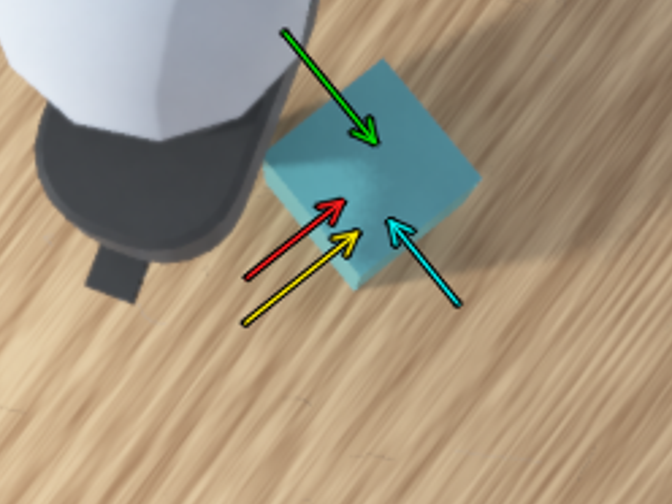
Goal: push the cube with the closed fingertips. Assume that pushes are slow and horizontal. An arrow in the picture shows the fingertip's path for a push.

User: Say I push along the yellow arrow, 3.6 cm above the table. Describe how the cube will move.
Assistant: It slides, and turns counterclockwise by about 15° (seen from above).
